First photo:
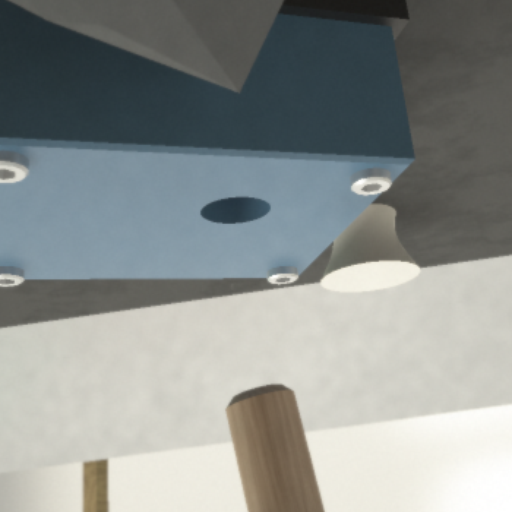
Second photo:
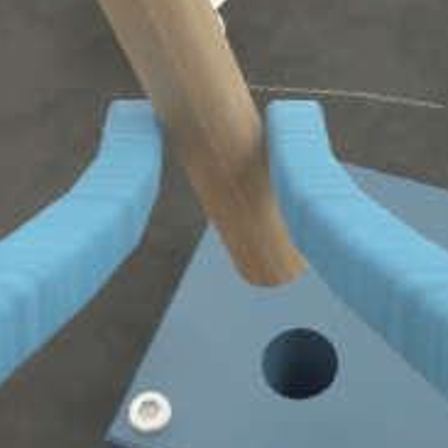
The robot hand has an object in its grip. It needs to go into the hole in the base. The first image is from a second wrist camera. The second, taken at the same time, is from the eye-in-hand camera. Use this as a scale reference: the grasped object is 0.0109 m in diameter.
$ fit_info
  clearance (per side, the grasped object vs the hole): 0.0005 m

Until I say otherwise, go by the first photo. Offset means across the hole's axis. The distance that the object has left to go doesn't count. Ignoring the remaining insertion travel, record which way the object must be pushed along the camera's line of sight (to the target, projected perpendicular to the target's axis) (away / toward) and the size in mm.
Toward, 0.6 mm
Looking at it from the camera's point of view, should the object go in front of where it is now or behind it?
front
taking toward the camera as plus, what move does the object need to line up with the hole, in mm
+0.6 mm
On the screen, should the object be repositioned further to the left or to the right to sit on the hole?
It should be repositioned further to the left.
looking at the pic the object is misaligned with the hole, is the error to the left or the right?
to the right
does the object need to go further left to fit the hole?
yes
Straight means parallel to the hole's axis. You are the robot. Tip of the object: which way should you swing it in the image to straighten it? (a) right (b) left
a
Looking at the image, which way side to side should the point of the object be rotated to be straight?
Right
